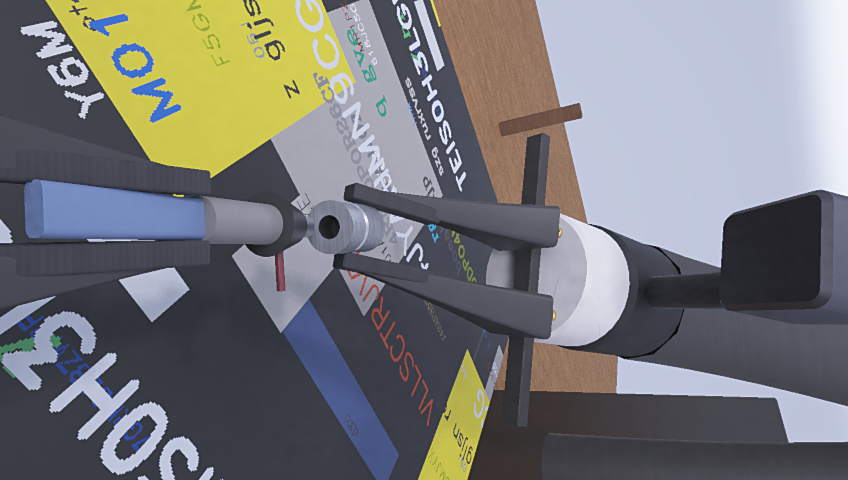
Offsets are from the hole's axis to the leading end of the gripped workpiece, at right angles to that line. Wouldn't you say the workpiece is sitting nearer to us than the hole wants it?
No
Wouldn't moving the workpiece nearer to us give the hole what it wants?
Yes
